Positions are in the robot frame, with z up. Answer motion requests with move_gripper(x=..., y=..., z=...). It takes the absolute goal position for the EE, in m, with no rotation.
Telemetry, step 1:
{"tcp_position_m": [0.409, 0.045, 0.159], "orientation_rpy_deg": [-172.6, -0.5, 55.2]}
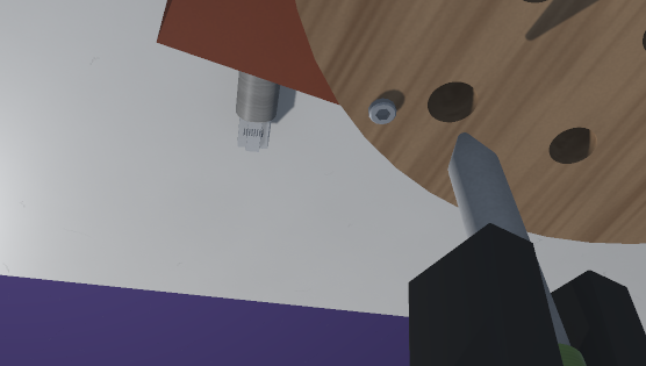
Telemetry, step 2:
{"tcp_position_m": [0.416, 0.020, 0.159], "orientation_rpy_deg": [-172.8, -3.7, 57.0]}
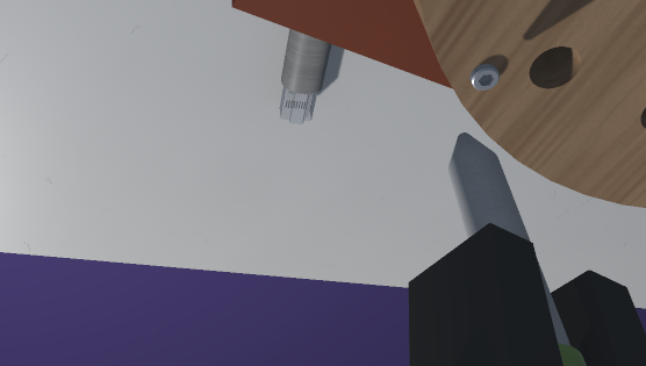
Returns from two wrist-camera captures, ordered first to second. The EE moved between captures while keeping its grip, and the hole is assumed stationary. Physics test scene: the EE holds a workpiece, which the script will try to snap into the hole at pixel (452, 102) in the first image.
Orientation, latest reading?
[-172.8, -3.7, 57.0]
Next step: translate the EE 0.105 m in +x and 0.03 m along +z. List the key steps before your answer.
Now at [0.416, 0.020, 0.159]
Move by [0.105, 0.000, 0.030]
x: 0.416 + 0.105 = 0.521
y: 0.020 + 0.000 = 0.020
z: 0.159 + 0.030 = 0.189
=> move_gripper(x=0.521, y=0.020, z=0.189)
